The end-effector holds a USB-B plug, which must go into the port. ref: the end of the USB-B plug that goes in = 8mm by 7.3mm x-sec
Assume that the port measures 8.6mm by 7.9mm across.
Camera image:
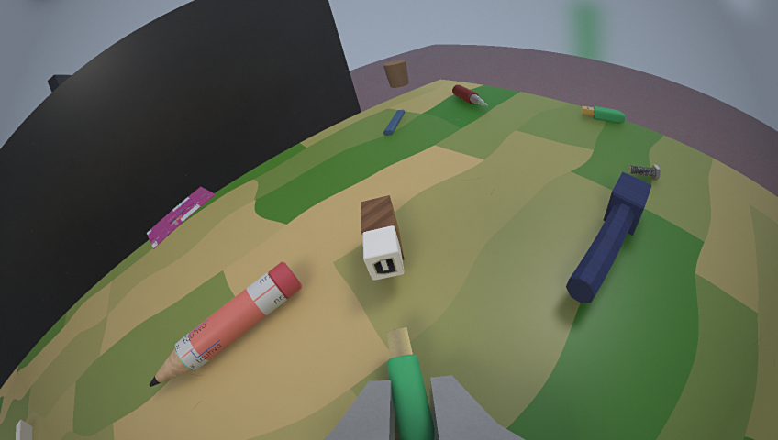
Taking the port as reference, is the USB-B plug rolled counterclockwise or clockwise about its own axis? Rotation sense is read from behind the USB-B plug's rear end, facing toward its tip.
clockwise
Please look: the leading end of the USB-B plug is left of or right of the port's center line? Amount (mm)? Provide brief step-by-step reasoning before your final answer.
Tip at (397,333), port at (384,266)
Gap along the axis ≈ 30.4 mm
Pushed straight in, it lands at (389,271)
Its miss has a component of 4.2 px right
Scale that way ≈ 2.37 px/mm
Offset = 4.2 / 2.37 = 1.8 mm
Answer: 1.8 mm right
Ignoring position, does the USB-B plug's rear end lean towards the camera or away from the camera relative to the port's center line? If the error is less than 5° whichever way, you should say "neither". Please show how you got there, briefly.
Tip at (397,333)
30 mm back along its center line: (412,412)
If it were straight, that would be at (406,413)
The difference has a component of 0.5 px towards the camera
At about 0.62 px/mm, that's 0.5 / 0.62 = 0.8 mm
Its rear end leans asin(0.8 / 30) = 2° that way, so its tip points away from the camera
Answer: neither
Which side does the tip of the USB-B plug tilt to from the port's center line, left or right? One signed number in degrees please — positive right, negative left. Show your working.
Tip at (397,333)
30 mm back along its center line: (412,412)
If it were straight, that would be at (406,413)
The difference has a component of 5.8 px right
At about 3.24 px/mm, that's 5.8 / 3.24 = 1.8 mm
Its rear end leans asin(1.8 / 30) = 3° that way, so its tip points left
Answer: -3
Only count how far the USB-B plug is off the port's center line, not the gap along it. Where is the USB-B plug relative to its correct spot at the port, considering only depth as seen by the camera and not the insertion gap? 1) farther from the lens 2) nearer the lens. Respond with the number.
1
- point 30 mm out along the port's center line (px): (391,329)
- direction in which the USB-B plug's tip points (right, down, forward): [-0.14, -0.61, 0.78]
